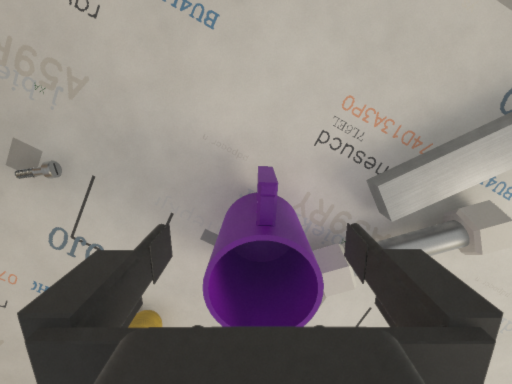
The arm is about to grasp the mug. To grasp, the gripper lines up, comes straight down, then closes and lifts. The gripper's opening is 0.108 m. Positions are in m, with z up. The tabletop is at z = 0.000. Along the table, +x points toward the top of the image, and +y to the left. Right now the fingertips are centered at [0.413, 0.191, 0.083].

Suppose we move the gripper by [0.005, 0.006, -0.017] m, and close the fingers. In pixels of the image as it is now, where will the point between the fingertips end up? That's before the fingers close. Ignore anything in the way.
[248, 221]

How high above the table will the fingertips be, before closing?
0.066 m

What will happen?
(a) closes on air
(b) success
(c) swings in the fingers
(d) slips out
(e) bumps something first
b

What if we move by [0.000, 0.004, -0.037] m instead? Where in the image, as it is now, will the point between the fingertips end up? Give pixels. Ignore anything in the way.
[253, 218]
